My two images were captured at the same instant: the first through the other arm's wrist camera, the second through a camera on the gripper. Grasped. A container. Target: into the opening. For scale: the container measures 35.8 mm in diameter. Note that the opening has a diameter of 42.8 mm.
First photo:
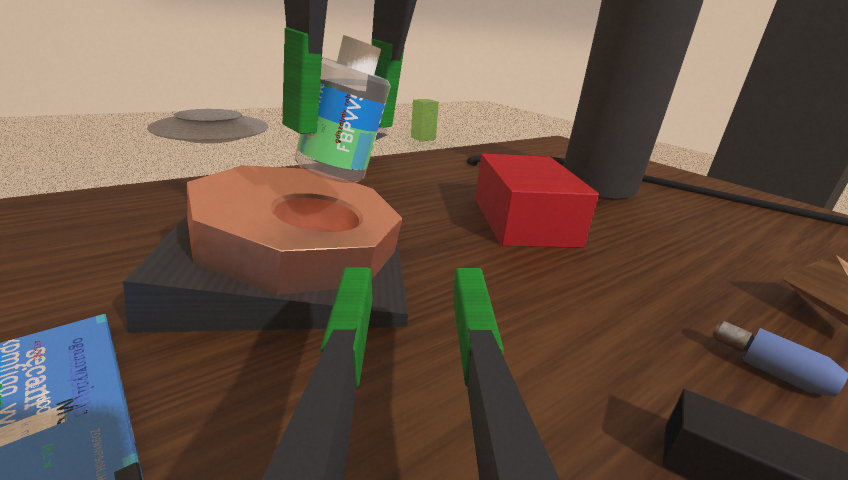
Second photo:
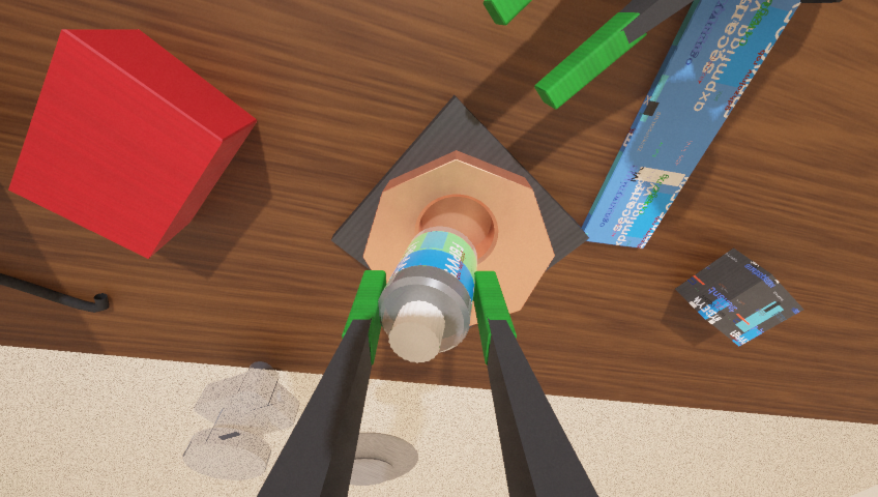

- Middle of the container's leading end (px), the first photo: x=329, y=170
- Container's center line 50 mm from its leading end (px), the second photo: x=422, y=318
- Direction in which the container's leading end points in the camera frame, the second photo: [0.17, -0.44, 0.88]
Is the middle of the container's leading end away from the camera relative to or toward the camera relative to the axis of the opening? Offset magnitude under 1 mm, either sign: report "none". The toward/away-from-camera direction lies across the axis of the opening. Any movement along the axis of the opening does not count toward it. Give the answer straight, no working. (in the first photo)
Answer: Away
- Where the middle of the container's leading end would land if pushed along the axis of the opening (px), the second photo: x=444, y=239
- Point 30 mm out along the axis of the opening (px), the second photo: x=455, y=261
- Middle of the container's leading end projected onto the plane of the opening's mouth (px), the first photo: x=324, y=206
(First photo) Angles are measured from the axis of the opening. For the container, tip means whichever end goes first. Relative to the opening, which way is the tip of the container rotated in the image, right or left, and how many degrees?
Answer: Left, 6 degrees
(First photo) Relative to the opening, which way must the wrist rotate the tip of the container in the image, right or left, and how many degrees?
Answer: Right, 6 degrees
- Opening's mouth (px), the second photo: x=456, y=234
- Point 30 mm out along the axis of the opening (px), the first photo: x=325, y=155
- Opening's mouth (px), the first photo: x=318, y=211
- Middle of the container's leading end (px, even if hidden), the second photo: x=442, y=257
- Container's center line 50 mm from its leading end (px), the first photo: x=354, y=71
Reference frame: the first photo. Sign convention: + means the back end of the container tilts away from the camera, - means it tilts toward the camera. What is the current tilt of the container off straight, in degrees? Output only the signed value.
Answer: +3
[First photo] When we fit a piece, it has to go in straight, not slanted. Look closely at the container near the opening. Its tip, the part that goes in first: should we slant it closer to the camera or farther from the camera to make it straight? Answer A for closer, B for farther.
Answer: B
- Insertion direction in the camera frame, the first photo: [-0.23, 0.88, 0.42]
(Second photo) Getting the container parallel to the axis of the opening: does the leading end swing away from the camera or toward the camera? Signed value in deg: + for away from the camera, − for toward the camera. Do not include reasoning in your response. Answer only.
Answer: -1
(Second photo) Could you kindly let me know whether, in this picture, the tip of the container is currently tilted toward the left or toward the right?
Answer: The tip is tilted toward the right.
